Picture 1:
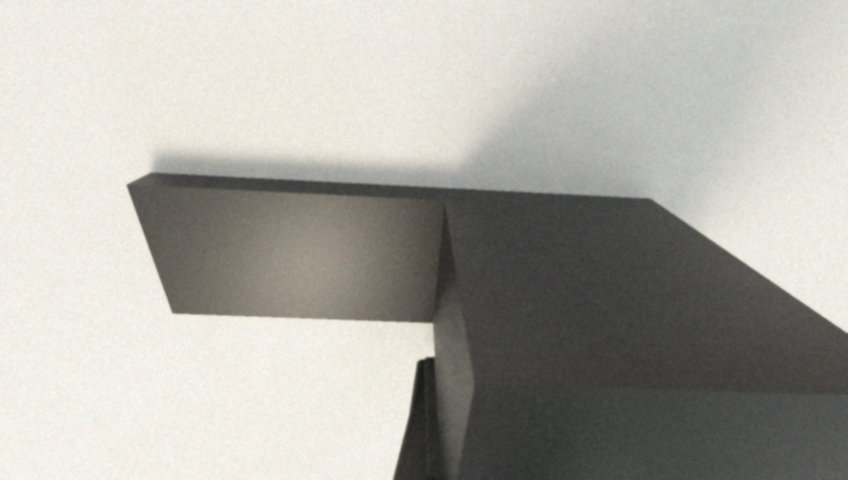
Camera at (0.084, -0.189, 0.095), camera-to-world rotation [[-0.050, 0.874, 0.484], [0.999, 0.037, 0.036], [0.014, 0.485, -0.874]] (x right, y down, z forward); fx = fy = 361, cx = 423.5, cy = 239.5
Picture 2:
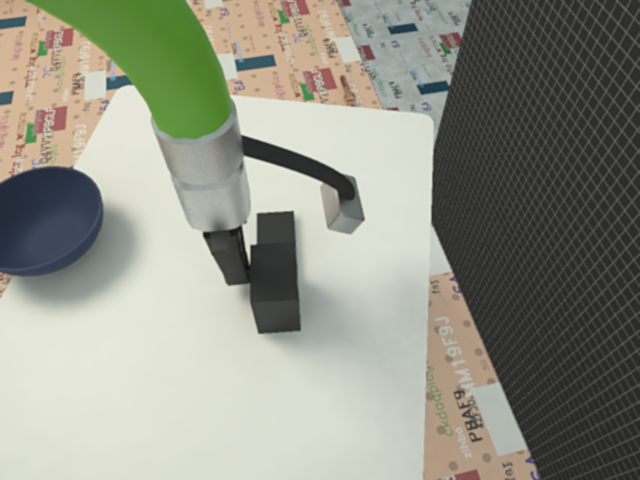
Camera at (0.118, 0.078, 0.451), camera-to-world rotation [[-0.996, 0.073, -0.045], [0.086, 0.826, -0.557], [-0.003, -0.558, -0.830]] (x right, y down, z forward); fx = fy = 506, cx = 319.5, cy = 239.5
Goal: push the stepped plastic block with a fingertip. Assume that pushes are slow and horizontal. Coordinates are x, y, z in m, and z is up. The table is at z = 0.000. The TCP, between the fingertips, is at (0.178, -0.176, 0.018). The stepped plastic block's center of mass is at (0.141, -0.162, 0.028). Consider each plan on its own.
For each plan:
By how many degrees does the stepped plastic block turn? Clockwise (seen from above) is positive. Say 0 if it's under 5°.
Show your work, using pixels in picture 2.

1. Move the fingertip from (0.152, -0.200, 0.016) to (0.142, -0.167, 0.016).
Center of mass: (276, 280)
Path: (264, 254) to (275, 282)
The line of the push goes through the center of mass.
That leaves almost no lever to turn it.
Answer: 0

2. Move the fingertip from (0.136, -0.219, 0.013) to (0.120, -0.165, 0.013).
Center of mass: (276, 280)
Path: (279, 239) to (298, 284)
Looking along the push, its line passes 0.020 m left of the center of mass.
Pushing on the left turns it clockwise.
Answer: 14
